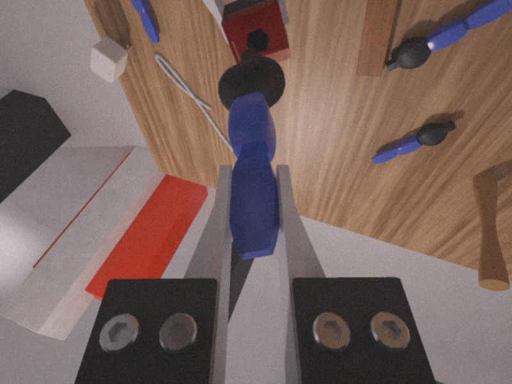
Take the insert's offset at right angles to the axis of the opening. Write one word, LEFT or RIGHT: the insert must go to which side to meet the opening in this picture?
RIGHT
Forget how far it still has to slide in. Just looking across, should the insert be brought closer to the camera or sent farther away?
farther away
